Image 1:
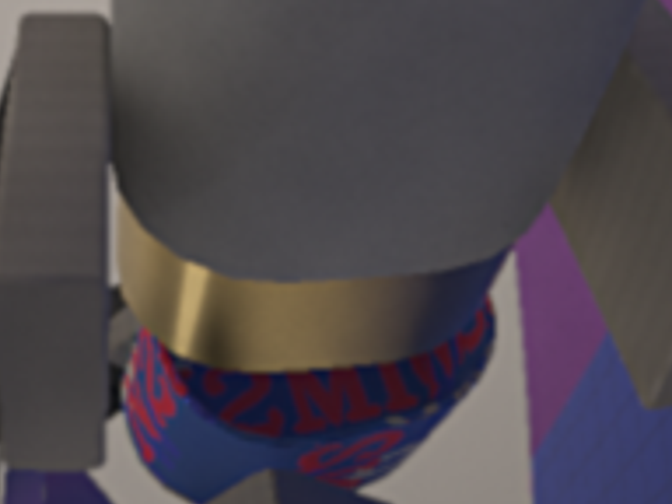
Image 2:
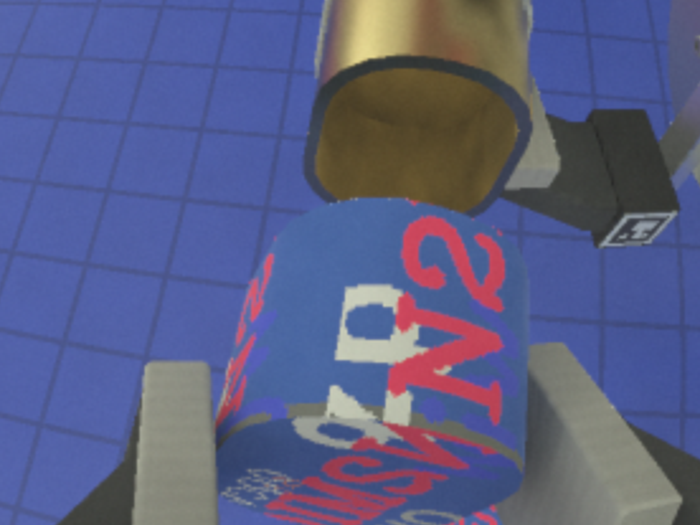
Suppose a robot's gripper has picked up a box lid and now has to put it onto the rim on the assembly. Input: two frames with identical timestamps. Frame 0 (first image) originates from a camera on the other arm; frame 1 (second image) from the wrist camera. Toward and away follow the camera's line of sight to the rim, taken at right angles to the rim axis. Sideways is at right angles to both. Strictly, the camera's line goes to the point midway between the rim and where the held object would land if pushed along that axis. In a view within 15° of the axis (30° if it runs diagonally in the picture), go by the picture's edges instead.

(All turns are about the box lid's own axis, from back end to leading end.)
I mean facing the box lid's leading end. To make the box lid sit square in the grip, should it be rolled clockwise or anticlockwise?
clockwise
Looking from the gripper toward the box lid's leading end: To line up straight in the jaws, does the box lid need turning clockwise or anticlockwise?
anticlockwise
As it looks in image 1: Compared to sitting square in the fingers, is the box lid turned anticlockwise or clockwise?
anticlockwise
